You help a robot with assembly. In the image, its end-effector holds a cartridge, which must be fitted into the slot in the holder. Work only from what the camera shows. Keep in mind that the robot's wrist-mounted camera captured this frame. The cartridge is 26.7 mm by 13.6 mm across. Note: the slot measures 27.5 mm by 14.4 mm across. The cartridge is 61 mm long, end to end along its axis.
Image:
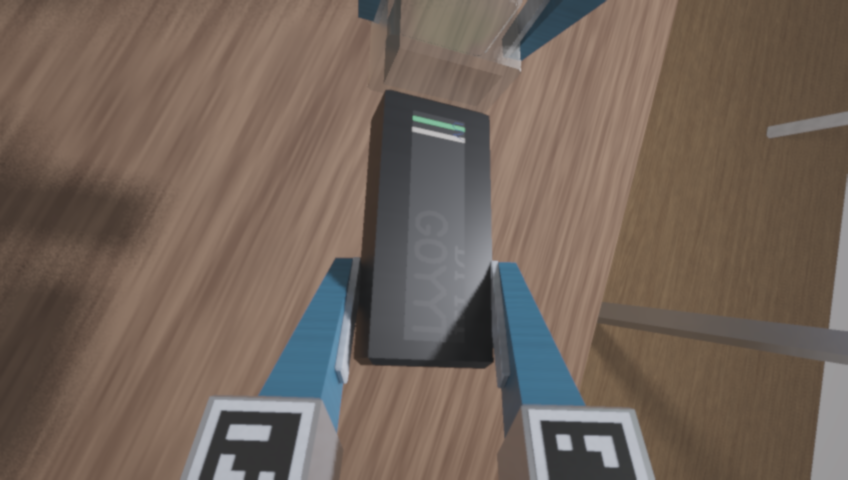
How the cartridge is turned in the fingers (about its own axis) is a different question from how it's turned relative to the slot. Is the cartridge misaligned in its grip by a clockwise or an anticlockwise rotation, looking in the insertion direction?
Clockwise

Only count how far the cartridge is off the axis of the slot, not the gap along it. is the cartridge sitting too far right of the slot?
no

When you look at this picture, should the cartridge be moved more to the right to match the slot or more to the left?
right

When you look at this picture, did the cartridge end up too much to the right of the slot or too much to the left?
left

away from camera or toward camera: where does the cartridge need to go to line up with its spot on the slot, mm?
away from camera, 0.6 mm

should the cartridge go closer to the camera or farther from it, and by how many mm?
farther from the camera, 0.6 mm

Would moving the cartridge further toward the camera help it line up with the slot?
No
